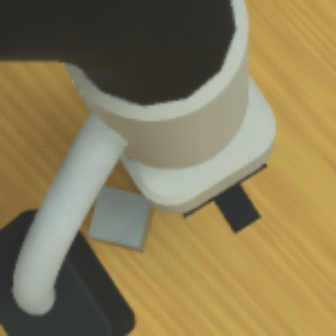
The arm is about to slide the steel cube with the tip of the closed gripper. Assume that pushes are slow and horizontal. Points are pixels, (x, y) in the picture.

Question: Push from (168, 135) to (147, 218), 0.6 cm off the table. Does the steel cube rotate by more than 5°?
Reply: Yes.
